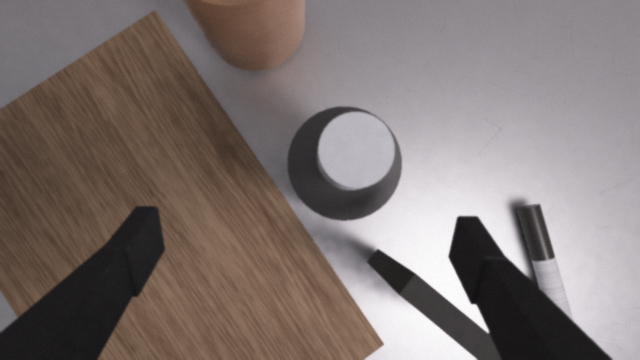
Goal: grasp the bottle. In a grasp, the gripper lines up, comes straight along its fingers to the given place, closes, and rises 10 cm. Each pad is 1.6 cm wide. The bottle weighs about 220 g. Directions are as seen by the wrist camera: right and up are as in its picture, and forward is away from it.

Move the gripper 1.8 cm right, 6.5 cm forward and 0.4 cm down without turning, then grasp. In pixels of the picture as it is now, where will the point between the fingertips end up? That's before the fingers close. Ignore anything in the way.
(345, 223)

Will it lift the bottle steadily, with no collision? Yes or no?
No

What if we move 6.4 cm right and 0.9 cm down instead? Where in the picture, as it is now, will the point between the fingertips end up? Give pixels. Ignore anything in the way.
(488, 257)

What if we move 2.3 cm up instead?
(308, 167)

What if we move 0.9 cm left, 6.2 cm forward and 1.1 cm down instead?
(294, 238)

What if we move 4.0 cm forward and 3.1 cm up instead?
(310, 152)

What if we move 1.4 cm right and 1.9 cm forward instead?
(343, 226)

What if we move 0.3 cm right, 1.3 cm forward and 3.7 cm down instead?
(316, 324)

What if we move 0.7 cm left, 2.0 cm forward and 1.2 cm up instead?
(292, 195)
